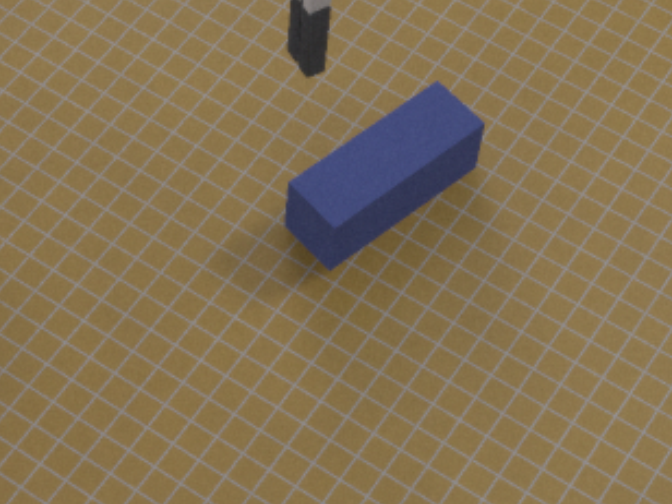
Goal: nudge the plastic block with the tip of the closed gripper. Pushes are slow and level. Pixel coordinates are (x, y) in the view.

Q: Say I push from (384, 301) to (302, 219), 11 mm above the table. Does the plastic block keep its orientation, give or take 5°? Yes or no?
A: No
